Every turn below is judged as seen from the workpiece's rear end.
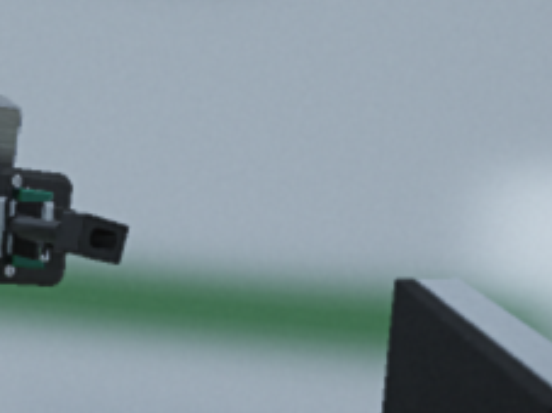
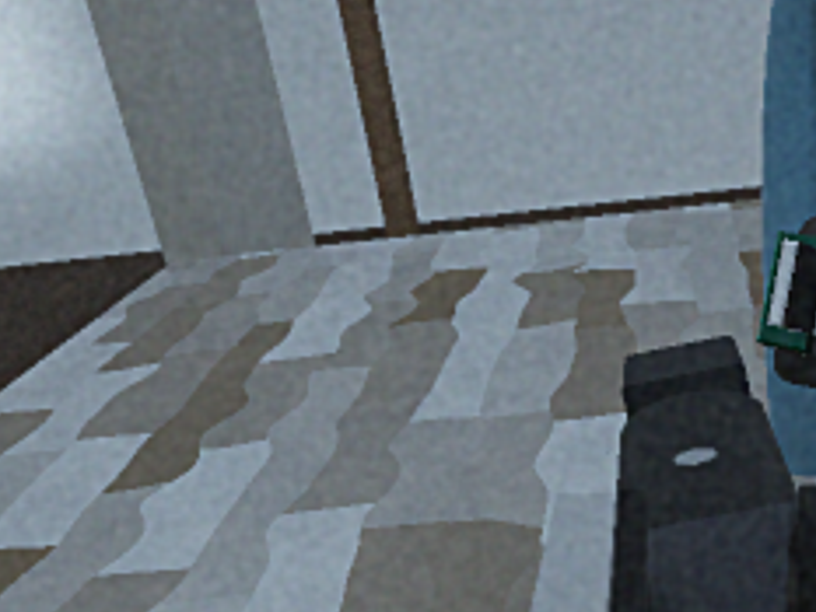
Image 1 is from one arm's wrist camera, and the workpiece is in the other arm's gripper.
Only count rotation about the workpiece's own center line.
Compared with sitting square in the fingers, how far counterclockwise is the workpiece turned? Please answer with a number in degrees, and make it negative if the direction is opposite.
10.1
